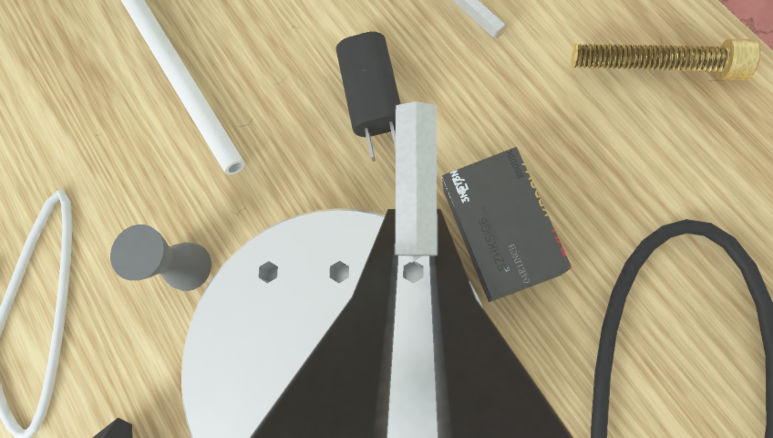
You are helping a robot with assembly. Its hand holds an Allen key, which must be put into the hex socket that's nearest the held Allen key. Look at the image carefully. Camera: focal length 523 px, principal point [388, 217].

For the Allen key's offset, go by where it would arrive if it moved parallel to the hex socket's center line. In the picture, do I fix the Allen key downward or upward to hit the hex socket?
Fix it downward in the picture.

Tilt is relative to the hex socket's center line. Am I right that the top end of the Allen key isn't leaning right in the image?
No

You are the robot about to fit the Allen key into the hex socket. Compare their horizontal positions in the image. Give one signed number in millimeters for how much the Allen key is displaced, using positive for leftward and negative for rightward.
-3.1 mm

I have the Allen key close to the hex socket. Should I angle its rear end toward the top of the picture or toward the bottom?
Top

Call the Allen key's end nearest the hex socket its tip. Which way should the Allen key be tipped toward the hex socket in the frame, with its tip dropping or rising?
dropping

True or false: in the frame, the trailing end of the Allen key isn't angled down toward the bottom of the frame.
False
